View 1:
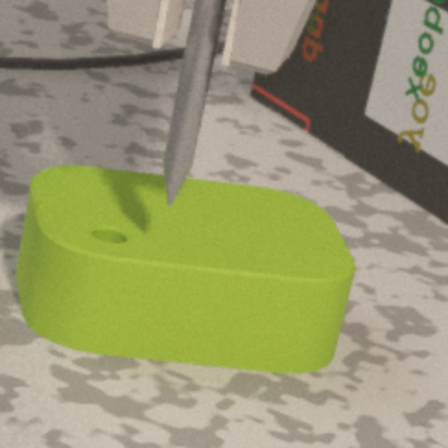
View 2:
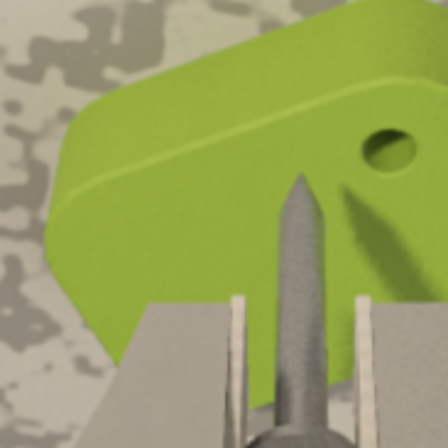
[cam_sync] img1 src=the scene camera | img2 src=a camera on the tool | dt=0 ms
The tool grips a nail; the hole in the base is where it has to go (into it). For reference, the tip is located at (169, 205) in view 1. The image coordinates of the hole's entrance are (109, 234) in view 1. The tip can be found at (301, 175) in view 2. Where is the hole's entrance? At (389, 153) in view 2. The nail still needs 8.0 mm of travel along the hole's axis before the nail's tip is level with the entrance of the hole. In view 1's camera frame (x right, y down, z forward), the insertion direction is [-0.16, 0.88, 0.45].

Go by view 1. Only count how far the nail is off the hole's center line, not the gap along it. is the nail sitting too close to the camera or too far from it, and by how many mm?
too close to the camera, 5 mm
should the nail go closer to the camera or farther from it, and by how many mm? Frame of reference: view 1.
farther from the camera, 5 mm
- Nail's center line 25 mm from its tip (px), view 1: (204, 30)
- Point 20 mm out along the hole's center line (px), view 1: (134, 100)
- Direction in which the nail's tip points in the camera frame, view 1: [-0.16, 0.88, 0.45]
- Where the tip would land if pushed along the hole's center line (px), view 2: (301, 123)
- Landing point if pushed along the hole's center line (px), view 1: (158, 258)
